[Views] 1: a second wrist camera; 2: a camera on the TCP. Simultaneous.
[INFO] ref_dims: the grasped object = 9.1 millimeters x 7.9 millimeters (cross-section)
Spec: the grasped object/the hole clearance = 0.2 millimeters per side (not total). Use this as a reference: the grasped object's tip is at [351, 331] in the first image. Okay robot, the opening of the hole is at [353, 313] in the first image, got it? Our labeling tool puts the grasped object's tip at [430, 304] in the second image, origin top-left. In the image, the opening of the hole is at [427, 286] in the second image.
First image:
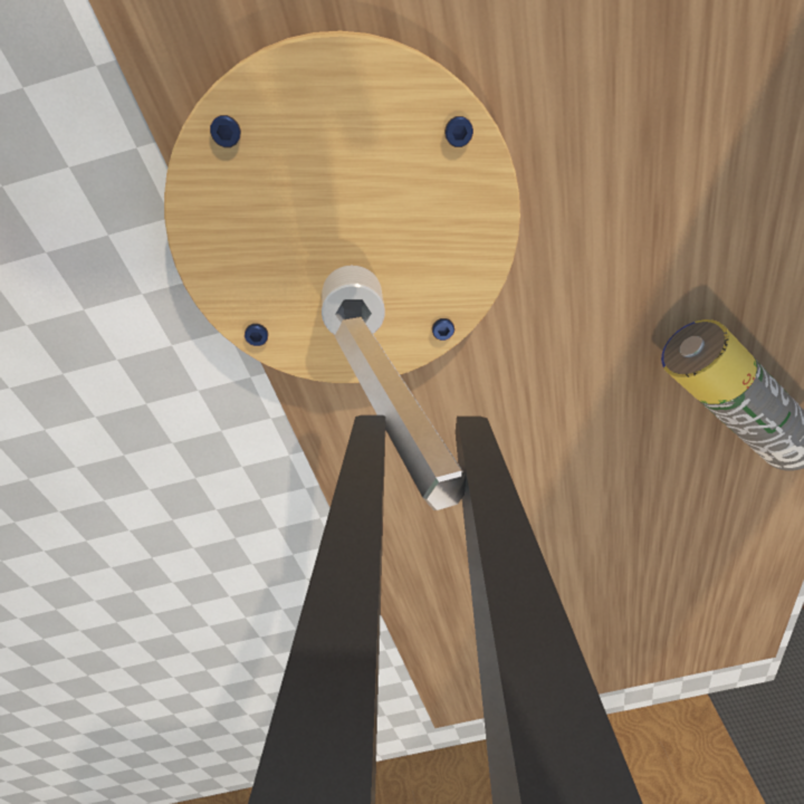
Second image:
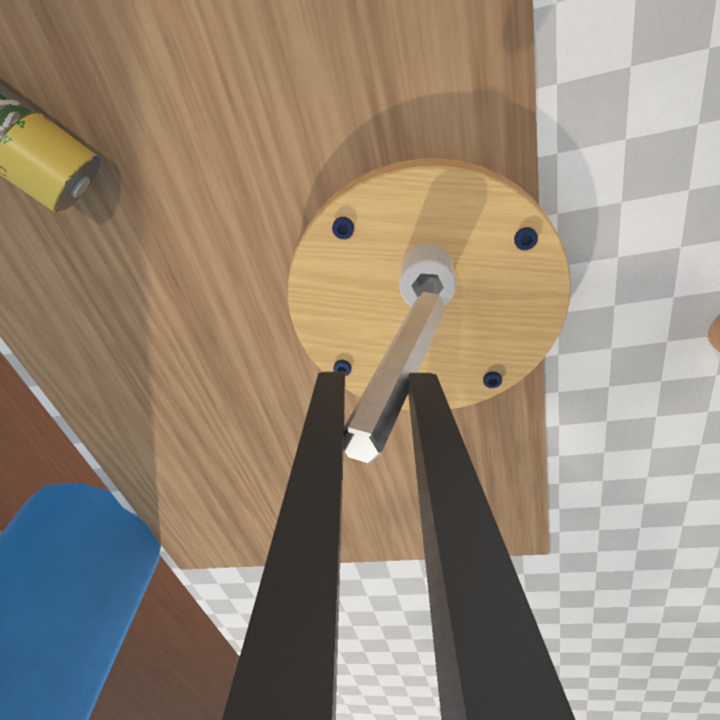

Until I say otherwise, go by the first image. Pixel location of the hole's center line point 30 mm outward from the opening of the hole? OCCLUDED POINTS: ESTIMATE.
[357, 380]

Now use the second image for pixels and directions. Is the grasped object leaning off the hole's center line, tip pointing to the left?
no

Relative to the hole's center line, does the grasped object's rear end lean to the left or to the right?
left

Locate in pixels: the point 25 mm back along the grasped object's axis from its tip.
[405, 354]

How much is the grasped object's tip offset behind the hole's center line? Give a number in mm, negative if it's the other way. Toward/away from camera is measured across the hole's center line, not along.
0.4

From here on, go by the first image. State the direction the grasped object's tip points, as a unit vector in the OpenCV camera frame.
[-0.35, -0.56, 0.75]

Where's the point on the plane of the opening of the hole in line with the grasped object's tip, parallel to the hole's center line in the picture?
[350, 312]

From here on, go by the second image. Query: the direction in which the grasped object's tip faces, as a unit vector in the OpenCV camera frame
[0.35, -0.55, 0.76]

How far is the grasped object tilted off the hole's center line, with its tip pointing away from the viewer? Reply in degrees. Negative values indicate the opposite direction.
2.0

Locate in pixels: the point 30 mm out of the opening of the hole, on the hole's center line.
[429, 346]

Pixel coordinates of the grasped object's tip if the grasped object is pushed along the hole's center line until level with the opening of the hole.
[429, 287]

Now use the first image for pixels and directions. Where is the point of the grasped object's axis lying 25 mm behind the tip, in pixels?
[385, 388]

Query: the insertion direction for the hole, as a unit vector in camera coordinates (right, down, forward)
[-0.09, -0.59, 0.80]
